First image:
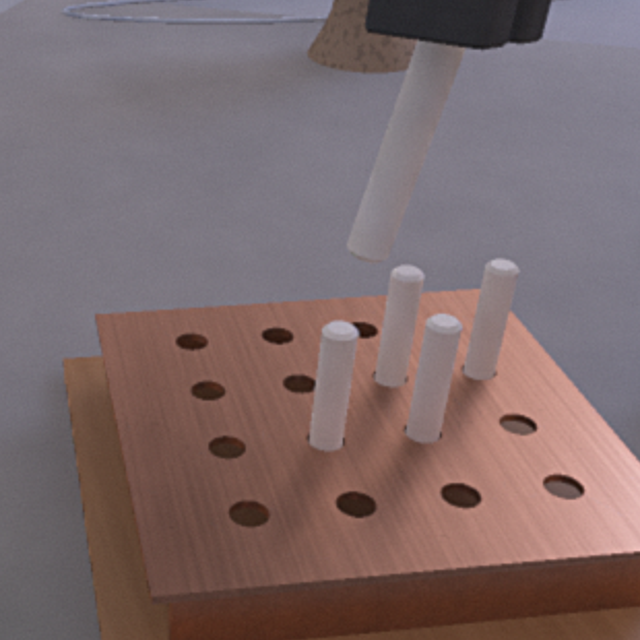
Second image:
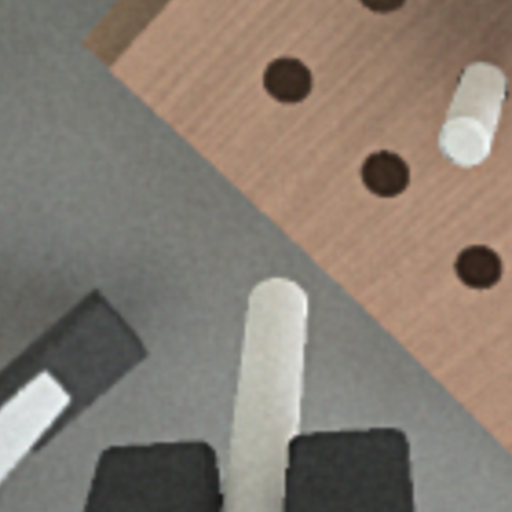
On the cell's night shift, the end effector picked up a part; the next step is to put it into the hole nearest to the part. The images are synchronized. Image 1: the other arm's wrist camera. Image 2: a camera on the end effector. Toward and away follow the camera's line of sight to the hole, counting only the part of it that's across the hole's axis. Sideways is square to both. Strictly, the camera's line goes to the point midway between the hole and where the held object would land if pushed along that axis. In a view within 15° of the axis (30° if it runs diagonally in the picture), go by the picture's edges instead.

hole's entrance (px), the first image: (356, 504)
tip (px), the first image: (365, 256)
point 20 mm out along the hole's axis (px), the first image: (372, 403)
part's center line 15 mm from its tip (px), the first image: (403, 151)
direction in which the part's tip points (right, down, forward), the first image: [-0.21, 0.83, 0.52]
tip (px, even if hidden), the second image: (278, 298)
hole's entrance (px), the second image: (385, 174)
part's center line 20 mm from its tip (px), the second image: (266, 421)
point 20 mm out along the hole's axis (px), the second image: (358, 231)
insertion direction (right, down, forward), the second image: [0.24, -0.58, 0.78]
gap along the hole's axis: 45.3 mm
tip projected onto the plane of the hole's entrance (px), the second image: (357, 152)
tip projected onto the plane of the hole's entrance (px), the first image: (329, 509)

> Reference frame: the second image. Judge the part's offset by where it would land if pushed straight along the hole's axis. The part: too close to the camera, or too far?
Too close

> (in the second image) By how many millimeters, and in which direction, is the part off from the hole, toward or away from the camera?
1.0 mm toward the camera

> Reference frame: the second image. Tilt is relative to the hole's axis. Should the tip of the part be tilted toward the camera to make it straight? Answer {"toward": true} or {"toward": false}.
{"toward": false}

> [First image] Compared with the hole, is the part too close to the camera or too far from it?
Too close
